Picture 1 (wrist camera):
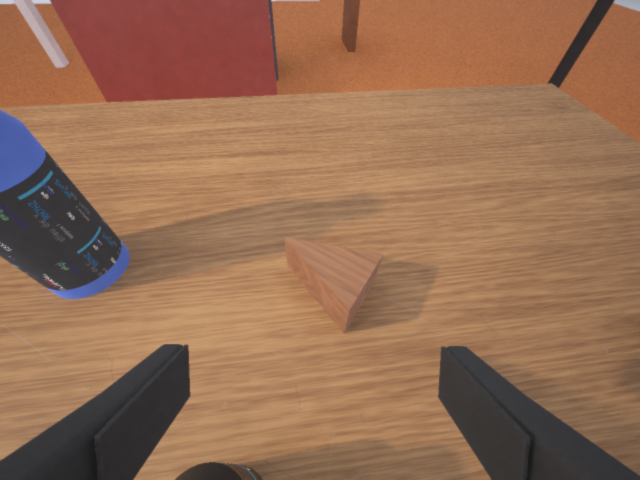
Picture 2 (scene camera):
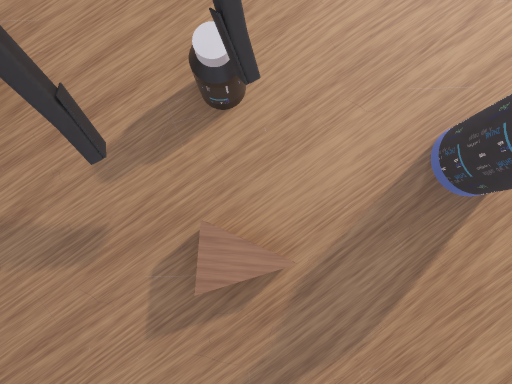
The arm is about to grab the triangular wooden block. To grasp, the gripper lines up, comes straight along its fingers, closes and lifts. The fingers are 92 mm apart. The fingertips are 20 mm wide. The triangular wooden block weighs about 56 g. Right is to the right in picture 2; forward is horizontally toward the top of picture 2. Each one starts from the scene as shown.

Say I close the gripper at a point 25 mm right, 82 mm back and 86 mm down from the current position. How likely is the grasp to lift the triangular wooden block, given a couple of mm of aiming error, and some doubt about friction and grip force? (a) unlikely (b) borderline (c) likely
b

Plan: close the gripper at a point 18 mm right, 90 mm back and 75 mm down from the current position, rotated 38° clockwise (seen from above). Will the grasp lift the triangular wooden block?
No

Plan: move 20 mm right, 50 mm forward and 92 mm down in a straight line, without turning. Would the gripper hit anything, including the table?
No
